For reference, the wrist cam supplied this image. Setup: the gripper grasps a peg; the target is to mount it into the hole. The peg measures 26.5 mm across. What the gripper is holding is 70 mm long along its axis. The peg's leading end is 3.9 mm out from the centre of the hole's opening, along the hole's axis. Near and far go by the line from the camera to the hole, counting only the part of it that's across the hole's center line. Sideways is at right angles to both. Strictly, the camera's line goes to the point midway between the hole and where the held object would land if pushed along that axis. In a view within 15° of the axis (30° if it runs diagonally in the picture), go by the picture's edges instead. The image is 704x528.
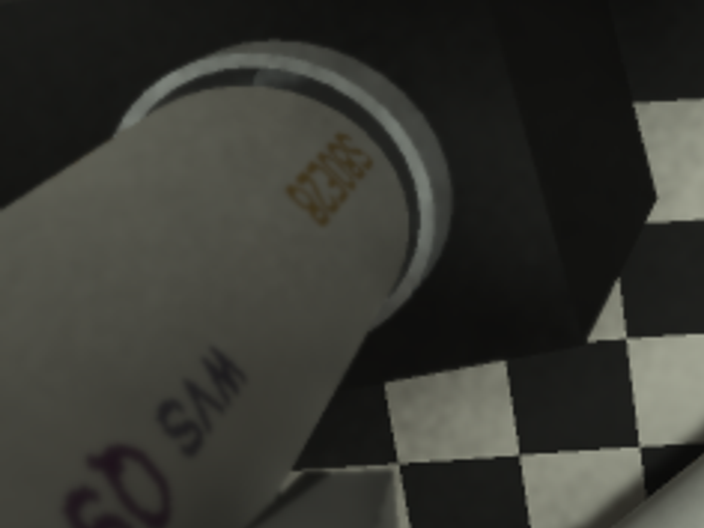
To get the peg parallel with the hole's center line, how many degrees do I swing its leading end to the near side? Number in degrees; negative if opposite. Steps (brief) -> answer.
Leading end at (256, 224)
30 mm back along its center line: (117, 372)
If it were straight, that would be at (50, 379)
The difference has a component of 48.7 px to the near side
At about 13.22 px/mm, that's 48.7 / 13.22 = 3.7 mm
Its tail end leans asin(3.7 / 30) = 7° that way, so its leading end points to the far side
Answer: +7
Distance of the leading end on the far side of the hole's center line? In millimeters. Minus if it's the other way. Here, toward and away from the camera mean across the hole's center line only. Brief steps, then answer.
Leading end at (256, 224), hole at (271, 207)
Gap along the axis ≈ 3.9 mm
Pushed straight in, it lands at (275, 209)
Its miss has a component of 1.6 px to the near side
Scale that way ≈ 9.86 px/mm
Offset = 1.6 / 9.86 = 0.2 mm
Answer: -0.2
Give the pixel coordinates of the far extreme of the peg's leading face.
(142, 311)
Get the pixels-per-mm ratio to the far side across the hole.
9.9
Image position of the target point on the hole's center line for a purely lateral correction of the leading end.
(251, 221)
